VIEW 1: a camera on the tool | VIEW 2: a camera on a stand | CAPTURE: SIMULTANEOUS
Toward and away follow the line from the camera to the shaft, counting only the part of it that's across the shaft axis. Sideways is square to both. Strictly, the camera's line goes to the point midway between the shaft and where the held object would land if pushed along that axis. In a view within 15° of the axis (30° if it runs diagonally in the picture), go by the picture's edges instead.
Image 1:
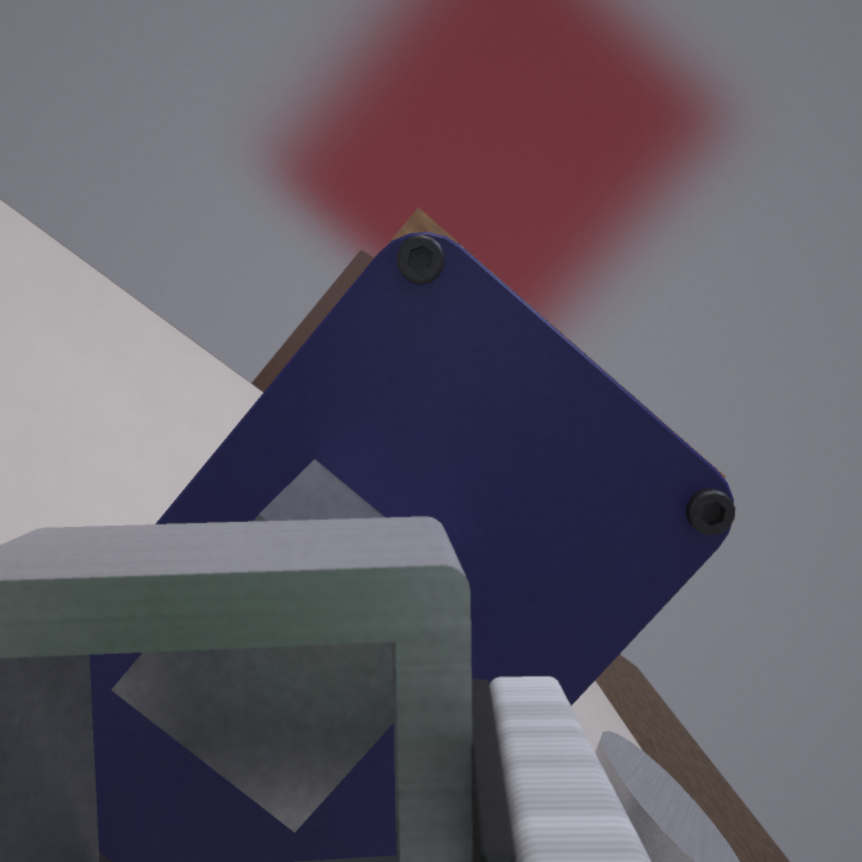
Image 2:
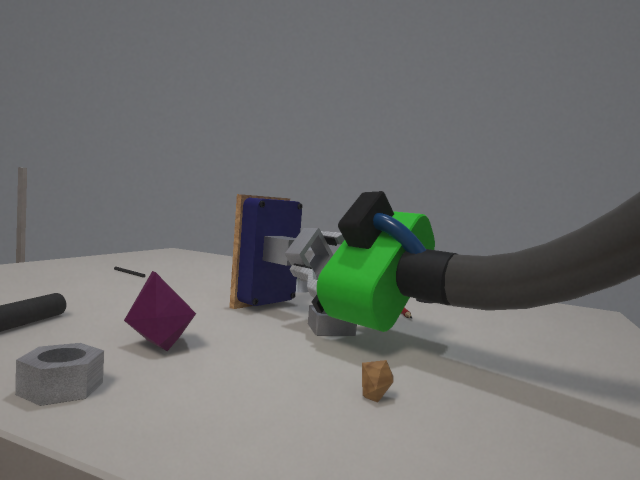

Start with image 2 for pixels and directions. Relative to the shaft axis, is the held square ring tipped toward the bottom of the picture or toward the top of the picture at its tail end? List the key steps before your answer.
Leading end at (302, 254)
10 mm back along its center line: (310, 254)
If it were straight, that would be at (310, 255)
The difference has a component of 1.0 px toward the top of the picture
At about 1.02 px/mm, that's 1.0 / 1.02 = 1.0 mm
Its tail end leans asin(1.0 / 10) = 6° that way, so its leading end points toward the bottom of the picture
Answer: up
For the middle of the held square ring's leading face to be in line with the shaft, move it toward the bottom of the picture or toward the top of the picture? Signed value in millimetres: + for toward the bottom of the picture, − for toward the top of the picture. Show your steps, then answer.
Leading end at (302, 254), shaft at (296, 252)
Gap along the axis ≈ 9.1 mm
Pushed straight on, it lands at (295, 253)
Its miss has a component of 0.9 px toward the bottom of the picture
Scale that way ≈ 0.99 px/mm
Offset = 0.9 / 0.99 = 0.9 mm
Answer: -0.9
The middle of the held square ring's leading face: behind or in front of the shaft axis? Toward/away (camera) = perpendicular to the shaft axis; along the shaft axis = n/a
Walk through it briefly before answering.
Image 2: leading end at (302, 254), shaft at (296, 252)
Image 1: leading end at (245, 722), shaft at (277, 677)
Let g be the gap along the axis, d the offset away from image 2's camera, and s the offset downward in image 2
s ≈ 0.9 mm
In image 2 it looks 6.4 mm out along the axis: 0.75 g + 0.66 d = 6.4
In image 1 it looks -1.0 mm across the axis (right is positive): 0.91 d - 0.41 s = -1.0
Solving: g = 9.1 mm, d = -0.7 mm
Answer: in front
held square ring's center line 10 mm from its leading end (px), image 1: (223, 779)
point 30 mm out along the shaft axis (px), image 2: (319, 256)
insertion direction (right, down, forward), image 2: [-0.77, -0.12, 0.63]
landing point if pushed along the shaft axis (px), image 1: (267, 678)
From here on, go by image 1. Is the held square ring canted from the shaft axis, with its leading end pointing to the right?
no
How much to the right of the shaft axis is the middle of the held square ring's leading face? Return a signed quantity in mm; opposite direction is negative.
-0.9
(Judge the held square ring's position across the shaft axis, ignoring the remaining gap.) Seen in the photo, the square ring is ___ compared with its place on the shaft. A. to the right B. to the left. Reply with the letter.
B
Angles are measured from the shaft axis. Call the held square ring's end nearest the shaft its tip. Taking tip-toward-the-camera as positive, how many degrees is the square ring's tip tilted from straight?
-5 degrees
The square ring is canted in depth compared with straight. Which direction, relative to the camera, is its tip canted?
Away from the camera
